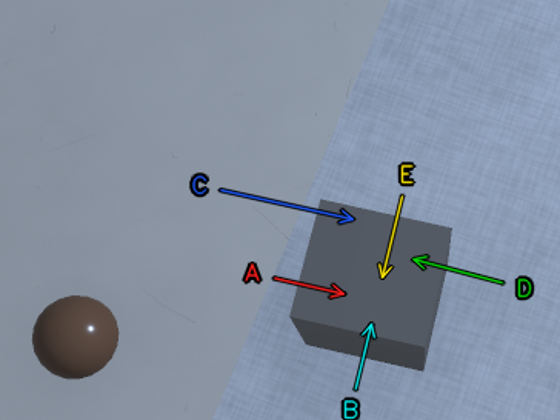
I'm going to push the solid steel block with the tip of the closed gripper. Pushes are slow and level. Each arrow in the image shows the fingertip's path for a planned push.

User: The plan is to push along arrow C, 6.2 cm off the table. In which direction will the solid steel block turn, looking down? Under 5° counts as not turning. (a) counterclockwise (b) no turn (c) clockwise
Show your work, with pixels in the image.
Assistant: The push goes from (220, 190) to (352, 219).
In the image, it goes mostly right.
The center of mass is at (374, 289). Projected to the push's height, it's at (372, 277).
The push's line passes above the center of mass.
Pushing right, above the center of mass, turns it clockwise.
Answer: c
